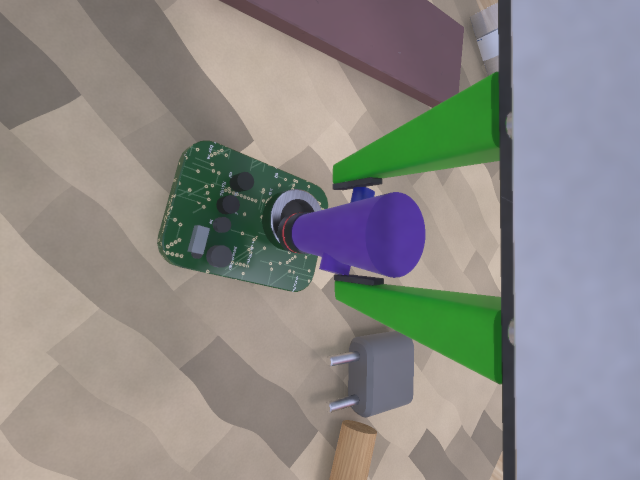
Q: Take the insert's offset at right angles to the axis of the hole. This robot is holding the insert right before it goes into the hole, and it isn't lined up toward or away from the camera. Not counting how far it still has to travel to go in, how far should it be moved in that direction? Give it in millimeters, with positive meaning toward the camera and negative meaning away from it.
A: -4.2 mm

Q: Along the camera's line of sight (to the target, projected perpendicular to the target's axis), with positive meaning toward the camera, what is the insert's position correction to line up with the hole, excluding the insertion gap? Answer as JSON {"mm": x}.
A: {"mm": -4.2}

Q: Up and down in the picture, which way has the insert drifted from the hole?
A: Down

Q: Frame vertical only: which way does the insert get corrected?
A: Toward the top

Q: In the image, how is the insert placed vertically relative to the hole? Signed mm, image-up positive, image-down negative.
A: -4.6 mm
